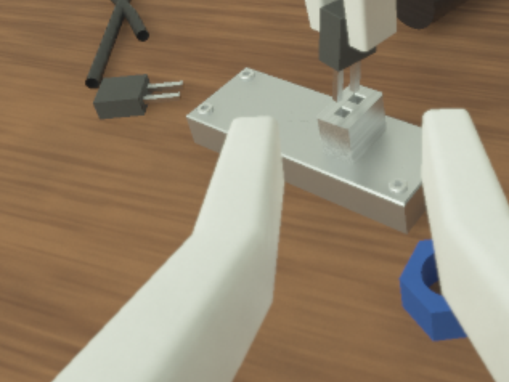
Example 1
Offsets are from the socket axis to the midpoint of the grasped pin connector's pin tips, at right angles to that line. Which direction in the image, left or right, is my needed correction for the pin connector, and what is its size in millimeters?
Right, 0.8 mm

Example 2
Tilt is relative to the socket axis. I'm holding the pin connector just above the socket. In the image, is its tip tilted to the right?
No

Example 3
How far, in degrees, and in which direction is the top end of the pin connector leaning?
9° to the right

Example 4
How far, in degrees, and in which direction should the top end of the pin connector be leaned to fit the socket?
9° to the left

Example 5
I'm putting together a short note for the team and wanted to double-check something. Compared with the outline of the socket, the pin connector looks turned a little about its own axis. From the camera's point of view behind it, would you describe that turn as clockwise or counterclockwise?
Clockwise

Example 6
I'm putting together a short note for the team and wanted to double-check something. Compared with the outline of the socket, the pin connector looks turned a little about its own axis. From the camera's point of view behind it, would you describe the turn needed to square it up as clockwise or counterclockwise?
Counterclockwise

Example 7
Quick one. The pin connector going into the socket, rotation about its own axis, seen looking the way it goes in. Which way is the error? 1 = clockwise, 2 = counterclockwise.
1
